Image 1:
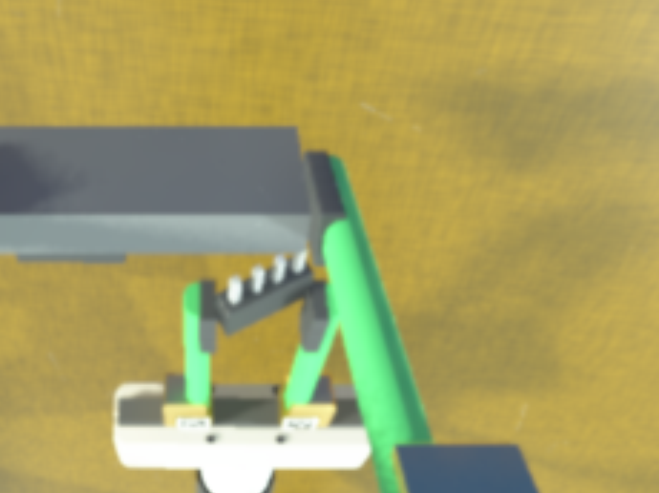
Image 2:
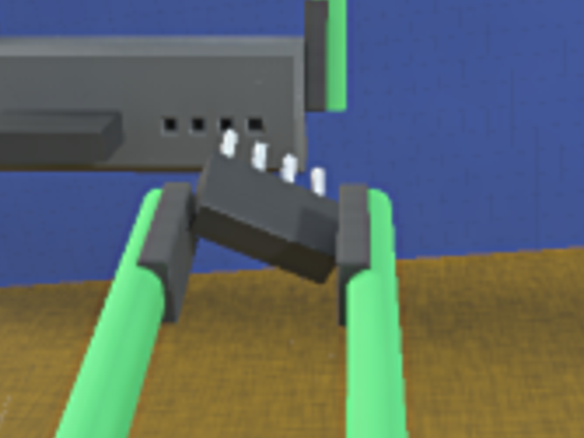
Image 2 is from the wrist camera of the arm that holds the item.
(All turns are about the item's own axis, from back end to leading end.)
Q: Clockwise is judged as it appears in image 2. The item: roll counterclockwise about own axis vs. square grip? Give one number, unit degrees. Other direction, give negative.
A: -27.5
